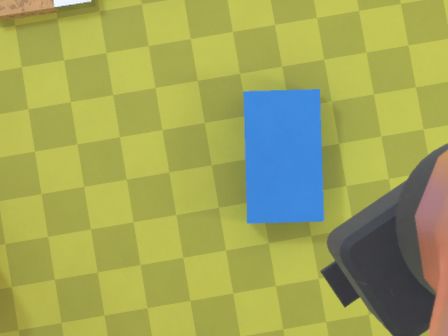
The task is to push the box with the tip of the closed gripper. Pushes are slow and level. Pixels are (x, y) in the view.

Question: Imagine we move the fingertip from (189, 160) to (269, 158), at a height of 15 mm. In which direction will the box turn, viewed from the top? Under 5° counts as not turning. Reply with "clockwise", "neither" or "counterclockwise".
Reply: neither
